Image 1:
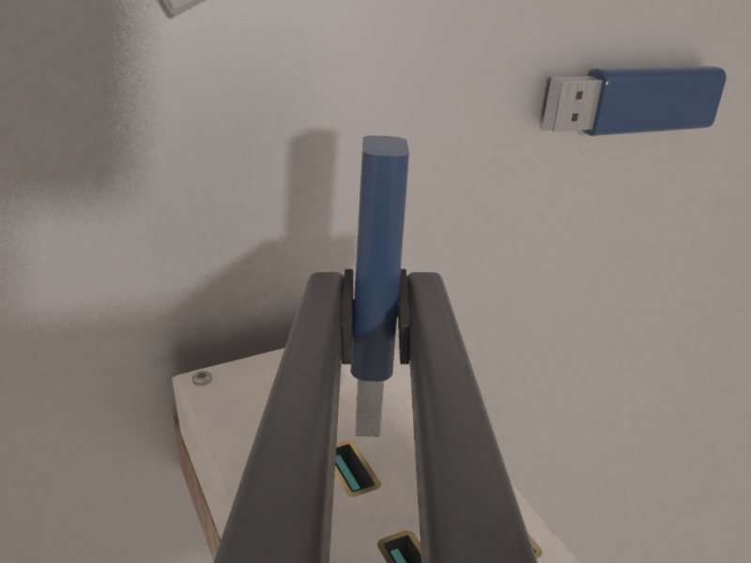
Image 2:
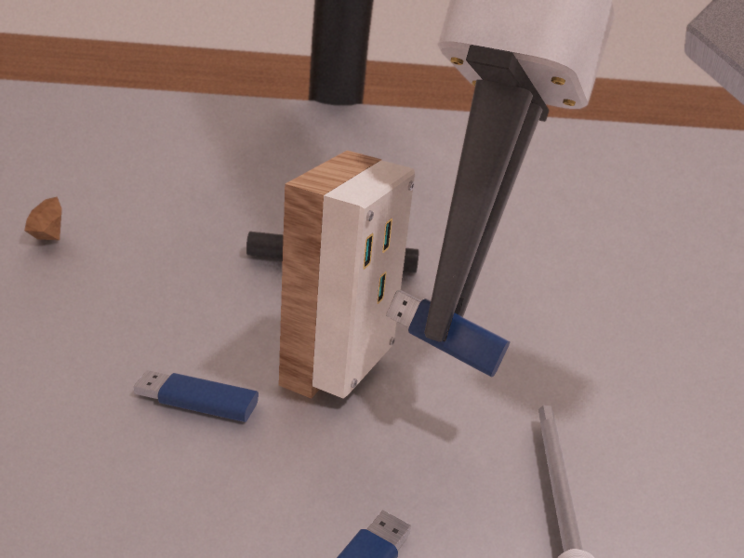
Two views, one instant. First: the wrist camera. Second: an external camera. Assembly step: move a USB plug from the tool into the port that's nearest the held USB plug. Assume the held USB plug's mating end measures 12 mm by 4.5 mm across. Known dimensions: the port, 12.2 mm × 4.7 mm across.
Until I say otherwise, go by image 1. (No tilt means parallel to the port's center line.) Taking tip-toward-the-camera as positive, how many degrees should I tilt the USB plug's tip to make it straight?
-8 degrees
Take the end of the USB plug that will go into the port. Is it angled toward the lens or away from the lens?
Toward the lens
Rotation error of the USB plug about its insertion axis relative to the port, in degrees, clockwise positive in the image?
+25
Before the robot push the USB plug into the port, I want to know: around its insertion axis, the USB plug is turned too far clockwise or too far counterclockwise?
Too far clockwise
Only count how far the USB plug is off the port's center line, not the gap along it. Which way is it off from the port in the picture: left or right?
Right
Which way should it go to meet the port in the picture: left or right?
Left
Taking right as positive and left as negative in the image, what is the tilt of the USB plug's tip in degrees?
-4°
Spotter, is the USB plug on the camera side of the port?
No
